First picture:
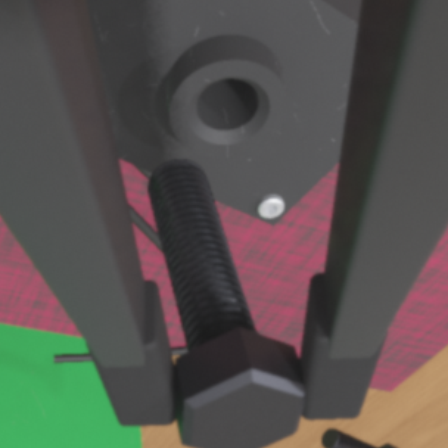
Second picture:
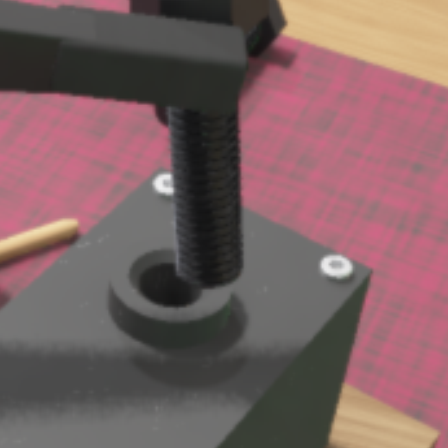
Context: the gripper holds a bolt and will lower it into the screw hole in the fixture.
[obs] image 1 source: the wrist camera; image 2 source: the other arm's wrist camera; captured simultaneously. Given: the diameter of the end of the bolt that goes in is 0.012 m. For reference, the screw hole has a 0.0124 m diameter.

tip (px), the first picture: (177, 184)
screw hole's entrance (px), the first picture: (228, 112)
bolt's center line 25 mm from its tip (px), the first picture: (202, 271)
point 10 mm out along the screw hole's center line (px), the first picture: (235, 148)
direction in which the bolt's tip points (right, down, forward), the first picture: [-0.20, -0.79, 0.58]
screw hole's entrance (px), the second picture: (171, 277)
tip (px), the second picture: (210, 269)
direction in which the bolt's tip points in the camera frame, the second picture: [0.08, 0.75, 0.66]
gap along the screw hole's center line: 12.7 mm
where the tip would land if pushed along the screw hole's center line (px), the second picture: (201, 321)
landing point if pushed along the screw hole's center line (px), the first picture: (171, 137)
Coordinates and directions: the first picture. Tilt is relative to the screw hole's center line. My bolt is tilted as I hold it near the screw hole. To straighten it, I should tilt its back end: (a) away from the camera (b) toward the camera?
a
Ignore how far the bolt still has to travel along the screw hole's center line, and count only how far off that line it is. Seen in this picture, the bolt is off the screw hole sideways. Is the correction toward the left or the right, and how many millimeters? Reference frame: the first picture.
Toward the right, 11.8 mm
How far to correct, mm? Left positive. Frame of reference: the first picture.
-11.8 mm
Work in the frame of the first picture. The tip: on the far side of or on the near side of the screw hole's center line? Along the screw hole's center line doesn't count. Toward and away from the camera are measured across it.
far side
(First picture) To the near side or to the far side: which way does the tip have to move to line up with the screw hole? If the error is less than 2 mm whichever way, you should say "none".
near side
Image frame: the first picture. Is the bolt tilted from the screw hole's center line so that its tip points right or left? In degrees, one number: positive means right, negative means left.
-6.3
